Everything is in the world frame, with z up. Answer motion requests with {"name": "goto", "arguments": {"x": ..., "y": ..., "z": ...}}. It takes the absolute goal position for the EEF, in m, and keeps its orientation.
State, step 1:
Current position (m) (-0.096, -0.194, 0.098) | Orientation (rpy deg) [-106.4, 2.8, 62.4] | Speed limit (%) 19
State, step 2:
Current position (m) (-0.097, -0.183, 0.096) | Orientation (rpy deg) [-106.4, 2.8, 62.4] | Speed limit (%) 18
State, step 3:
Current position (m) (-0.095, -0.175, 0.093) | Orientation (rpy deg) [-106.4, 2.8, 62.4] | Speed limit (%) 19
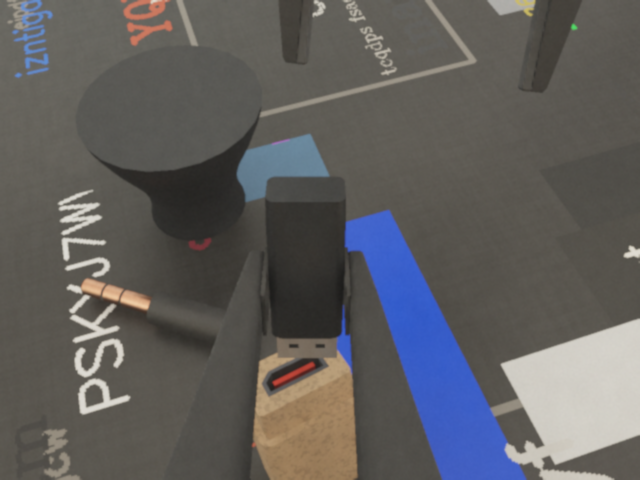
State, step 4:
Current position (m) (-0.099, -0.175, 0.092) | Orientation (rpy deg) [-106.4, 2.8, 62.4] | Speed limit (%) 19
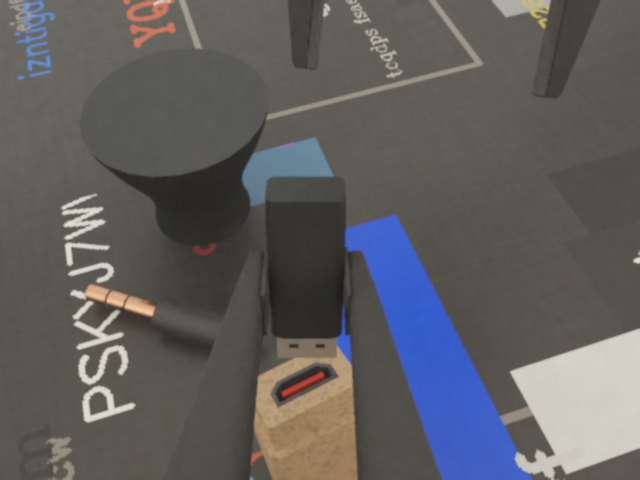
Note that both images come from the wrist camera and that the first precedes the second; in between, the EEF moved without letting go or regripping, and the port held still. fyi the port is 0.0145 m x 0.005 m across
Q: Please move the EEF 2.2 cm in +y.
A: {"name": "goto", "arguments": {"x": -0.099, "y": -0.153, "z": 0.092}}
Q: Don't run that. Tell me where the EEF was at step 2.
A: (-0.097, -0.183, 0.096)
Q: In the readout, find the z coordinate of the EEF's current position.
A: 0.092
